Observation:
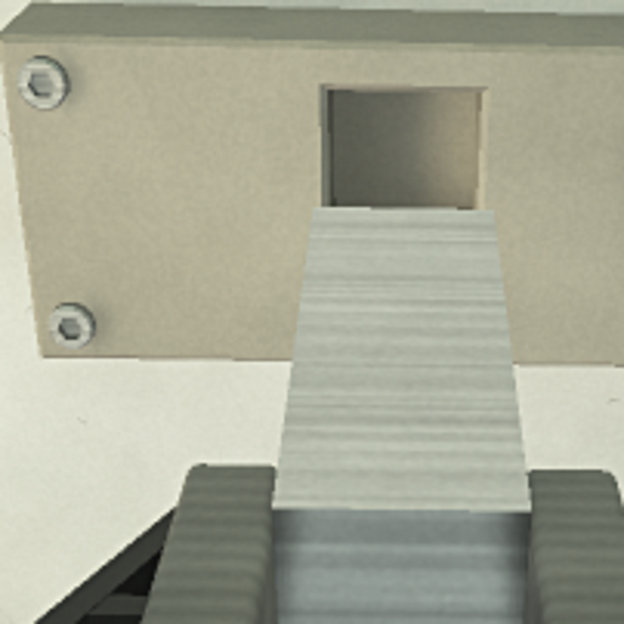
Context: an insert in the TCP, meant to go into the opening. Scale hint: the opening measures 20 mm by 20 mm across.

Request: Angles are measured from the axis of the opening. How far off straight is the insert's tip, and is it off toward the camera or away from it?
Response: 3°, toward the camera
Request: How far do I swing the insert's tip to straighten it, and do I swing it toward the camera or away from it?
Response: 3°, away from the camera
